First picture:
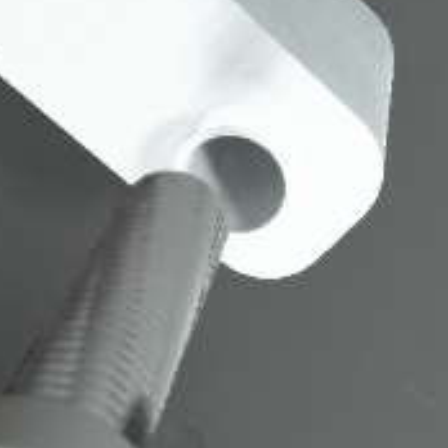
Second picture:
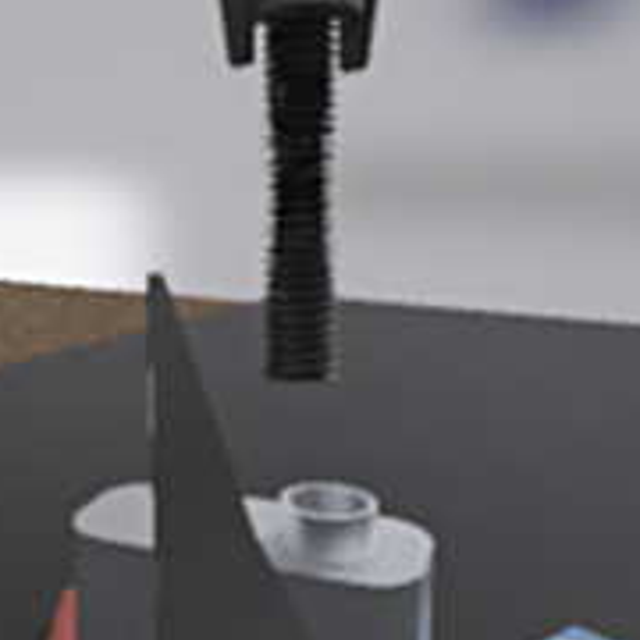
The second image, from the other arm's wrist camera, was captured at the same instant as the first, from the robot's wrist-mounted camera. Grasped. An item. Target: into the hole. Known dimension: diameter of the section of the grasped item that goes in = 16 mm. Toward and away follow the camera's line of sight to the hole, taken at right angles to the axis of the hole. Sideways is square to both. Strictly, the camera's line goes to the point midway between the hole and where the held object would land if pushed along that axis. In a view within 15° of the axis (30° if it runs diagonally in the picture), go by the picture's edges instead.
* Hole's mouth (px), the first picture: (233, 185)
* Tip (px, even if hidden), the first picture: (174, 220)
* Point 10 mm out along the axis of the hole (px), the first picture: (225, 209)
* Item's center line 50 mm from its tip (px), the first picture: (94, 383)
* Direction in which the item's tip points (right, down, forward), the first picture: [-0.02, -0.50, 0.87]
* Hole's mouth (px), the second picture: (328, 500)
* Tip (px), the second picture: (299, 379)
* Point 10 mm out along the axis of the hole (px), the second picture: (329, 455)
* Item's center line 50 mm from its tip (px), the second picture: (299, 140)
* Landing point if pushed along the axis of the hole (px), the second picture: (297, 496)
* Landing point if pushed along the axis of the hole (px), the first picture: (201, 157)

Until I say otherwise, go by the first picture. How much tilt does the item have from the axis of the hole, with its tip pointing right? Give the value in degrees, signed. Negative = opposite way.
1

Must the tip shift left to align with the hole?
No

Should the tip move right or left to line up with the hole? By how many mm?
Right, 6.2 mm

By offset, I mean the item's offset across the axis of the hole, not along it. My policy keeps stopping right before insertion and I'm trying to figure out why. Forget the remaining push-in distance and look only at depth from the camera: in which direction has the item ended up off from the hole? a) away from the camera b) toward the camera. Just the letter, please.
b

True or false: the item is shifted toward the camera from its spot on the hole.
True

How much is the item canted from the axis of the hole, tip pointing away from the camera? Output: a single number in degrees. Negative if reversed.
2

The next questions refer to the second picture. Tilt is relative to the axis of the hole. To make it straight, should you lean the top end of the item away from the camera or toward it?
toward
